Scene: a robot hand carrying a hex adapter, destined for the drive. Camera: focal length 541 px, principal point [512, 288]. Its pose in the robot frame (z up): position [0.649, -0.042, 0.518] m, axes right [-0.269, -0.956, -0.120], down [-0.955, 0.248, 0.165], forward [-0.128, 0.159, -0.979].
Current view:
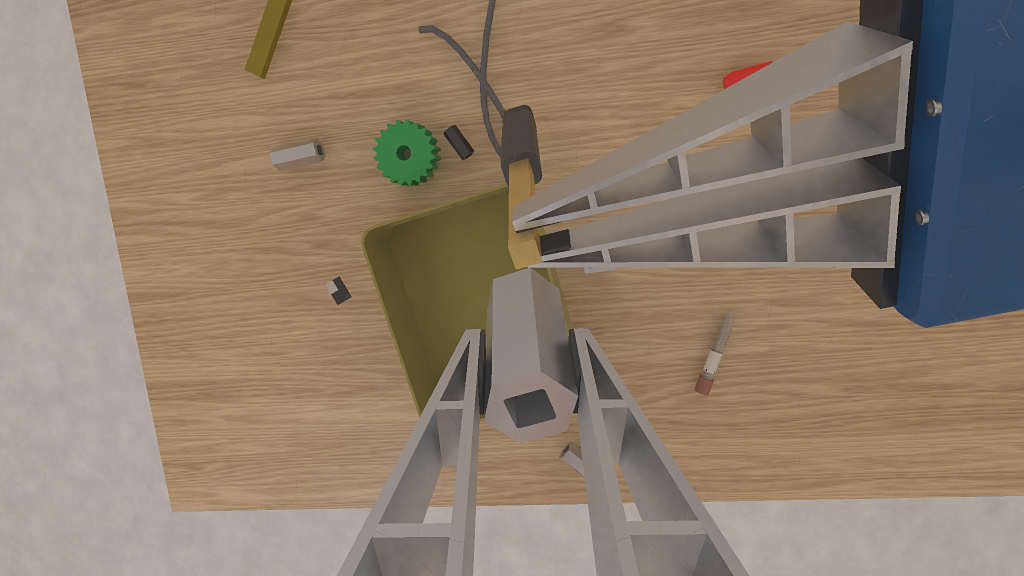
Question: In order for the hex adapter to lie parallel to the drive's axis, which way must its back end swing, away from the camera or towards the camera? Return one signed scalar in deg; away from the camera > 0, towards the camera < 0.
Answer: 0.6
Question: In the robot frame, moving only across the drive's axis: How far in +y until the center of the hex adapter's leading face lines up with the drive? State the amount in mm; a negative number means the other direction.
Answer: -1.3
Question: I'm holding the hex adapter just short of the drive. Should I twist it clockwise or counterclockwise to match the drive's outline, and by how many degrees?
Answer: Clockwise, 2.3 degrees.
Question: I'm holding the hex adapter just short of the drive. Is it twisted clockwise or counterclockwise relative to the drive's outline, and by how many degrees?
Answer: Counterclockwise, 2.3 degrees.
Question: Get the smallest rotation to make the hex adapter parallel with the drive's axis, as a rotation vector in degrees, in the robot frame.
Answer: [-1, 0, -1]
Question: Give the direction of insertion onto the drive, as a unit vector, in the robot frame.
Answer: [0.41, 0.00, -0.91]
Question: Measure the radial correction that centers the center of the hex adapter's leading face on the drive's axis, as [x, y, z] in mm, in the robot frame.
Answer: [-0.3, -1.3, -0.1]
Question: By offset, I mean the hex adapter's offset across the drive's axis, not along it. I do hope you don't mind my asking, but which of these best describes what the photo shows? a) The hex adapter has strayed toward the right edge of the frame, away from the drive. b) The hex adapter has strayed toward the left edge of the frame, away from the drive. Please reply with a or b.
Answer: b
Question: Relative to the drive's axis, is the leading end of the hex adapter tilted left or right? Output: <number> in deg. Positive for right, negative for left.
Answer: -1.3
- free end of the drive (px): [525, 254]
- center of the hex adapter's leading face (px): [522, 299]
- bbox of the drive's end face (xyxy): [507, 239, 542, 269]
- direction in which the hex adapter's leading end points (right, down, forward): [-0.02, -0.53, 0.85]
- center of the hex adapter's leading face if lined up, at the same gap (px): [527, 299]
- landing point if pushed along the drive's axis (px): [521, 254]
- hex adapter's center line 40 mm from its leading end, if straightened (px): [525, 394]
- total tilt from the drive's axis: 1.4 degrees
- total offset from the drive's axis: 1.4 mm
